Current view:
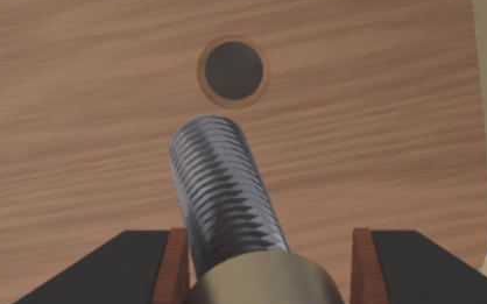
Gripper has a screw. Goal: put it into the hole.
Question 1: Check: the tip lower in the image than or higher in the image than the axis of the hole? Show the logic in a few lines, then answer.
Tip at (207, 149), hole at (233, 72)
Gap along the axis ≈ 62.1 mm
Pushed straight in, it lands at (226, 62)
Its miss has a component of 10.3 px toward the top of the picture
Scale that way ≈ 4.81 px/mm
Offset = 10.3 / 4.81 = 2.1 mm
Final answer: higher

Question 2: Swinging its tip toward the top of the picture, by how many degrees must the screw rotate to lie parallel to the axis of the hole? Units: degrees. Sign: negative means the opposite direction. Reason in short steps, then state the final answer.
Tip at (207, 149)
30 mm back along its center line: (243, 263)
If it were straight, that would be at (191, 223)
The difference has a component of 43.4 px toward the bottom of the picture
At about 7.76 px/mm, that's 43.4 / 7.76 = 5.6 mm
Its back end leans asin(5.6 / 30) = 11° that way, so its tip points toward the top of the picture
Final answer: -11

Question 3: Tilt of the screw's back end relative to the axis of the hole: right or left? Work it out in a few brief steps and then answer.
Tip at (207, 149)
30 mm back along its center line: (243, 263)
If it were straight, that would be at (191, 223)
The difference has a component of 49.8 px right
At about 8.4 px/mm, that's 49.8 / 8.4 = 5.9 mm
Its back end leans asin(5.9 / 30) = 11° that way, so its tip points left
Final answer: right

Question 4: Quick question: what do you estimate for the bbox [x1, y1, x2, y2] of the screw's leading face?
[168, 113, 245, 183]

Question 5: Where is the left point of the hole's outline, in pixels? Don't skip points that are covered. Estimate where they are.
(204, 72)

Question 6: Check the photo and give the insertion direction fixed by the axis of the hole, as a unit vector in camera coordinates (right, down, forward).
[0.00, -0.44, 0.90]

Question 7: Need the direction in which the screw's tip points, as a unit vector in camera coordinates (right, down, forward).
[-0.20, -0.59, 0.78]
